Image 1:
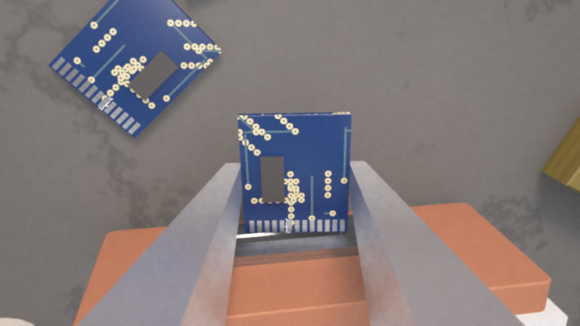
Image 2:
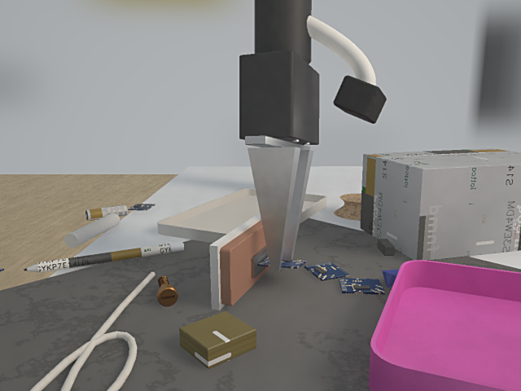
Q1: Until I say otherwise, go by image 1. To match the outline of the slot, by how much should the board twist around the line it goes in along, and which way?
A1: Anticlockwise, 9.4°.

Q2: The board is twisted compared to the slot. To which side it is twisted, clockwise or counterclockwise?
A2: Clockwise

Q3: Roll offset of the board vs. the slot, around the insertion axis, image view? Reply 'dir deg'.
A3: cw 9.4

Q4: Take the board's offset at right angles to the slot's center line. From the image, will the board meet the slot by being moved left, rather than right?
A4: Yes

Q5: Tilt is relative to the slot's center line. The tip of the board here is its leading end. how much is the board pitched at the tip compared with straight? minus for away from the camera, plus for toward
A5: -3.1°

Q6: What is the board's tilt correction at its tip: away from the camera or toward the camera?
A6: The tip needs 3.1° toward the camera.

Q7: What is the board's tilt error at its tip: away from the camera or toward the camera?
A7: The tip is off by 3.1° away from the camera.

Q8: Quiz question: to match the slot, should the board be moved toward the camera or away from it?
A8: Toward it

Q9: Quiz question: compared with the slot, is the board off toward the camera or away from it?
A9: Away from it

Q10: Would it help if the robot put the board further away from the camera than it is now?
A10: No
